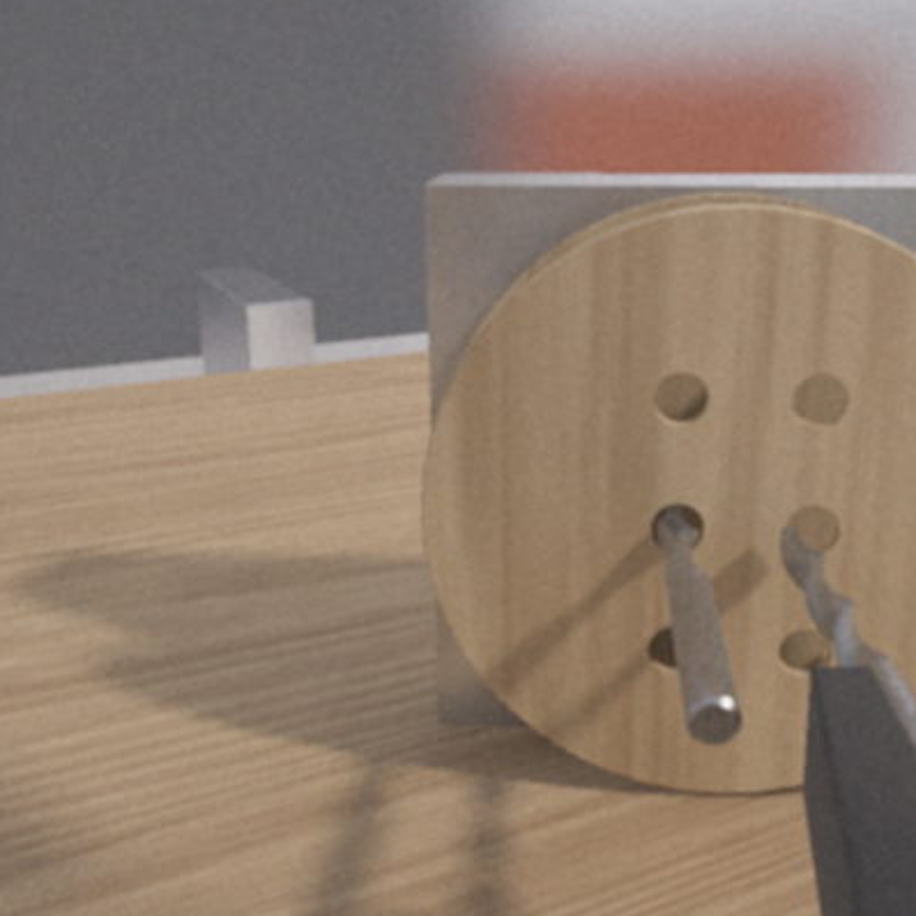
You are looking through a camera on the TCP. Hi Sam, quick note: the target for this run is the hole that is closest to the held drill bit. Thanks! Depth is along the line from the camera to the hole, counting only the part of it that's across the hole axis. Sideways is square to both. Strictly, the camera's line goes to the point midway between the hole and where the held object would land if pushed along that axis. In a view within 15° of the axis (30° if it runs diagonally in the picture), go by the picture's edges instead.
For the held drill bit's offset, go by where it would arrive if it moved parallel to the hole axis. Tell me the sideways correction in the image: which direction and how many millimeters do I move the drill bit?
Right, 3.2 mm
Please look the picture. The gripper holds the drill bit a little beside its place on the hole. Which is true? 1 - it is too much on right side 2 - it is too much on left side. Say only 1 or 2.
2
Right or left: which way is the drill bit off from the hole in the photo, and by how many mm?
Left, 3.2 mm
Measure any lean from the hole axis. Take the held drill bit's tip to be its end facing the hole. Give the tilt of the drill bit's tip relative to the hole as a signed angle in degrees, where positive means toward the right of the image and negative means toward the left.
-2.8°
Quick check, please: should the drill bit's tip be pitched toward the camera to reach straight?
No
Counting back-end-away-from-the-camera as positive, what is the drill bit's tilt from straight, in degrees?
1.6 degrees
